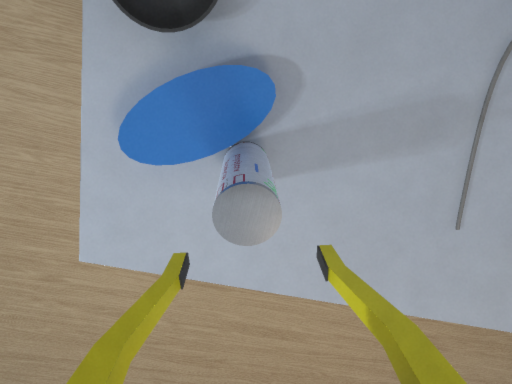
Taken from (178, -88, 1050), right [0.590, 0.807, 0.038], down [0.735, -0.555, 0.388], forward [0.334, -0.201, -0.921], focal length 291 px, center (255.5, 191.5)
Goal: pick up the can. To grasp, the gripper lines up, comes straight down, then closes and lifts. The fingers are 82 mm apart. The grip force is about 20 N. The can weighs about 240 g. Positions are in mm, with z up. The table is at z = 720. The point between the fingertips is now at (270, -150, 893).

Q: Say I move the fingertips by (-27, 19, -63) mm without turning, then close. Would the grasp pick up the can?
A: No

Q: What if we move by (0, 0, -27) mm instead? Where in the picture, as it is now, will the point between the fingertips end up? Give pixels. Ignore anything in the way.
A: (252, 233)

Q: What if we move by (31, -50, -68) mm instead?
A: (227, 261)

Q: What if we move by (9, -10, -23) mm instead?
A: (248, 251)

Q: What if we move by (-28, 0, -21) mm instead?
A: (227, 209)

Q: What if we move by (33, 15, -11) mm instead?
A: (297, 266)

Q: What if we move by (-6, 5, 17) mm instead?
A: (255, 261)

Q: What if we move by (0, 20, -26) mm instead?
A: (275, 218)

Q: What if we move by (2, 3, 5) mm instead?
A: (259, 258)
